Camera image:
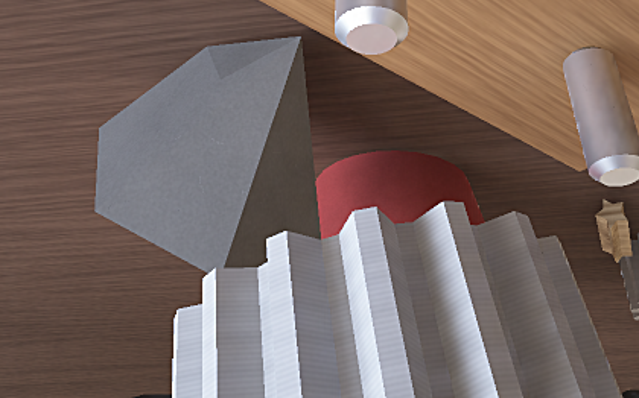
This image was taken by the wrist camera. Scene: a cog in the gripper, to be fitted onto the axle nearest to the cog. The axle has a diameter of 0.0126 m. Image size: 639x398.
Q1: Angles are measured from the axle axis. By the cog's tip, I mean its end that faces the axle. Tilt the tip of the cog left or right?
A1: Right
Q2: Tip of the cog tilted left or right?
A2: Left
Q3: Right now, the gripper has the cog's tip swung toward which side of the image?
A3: Left
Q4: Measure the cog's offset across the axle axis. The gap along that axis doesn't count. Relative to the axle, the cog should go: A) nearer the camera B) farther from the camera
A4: A
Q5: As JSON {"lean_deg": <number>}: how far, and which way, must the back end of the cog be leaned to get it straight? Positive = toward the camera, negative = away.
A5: {"lean_deg": -5}
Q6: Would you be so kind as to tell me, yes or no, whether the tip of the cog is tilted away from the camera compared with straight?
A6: Yes
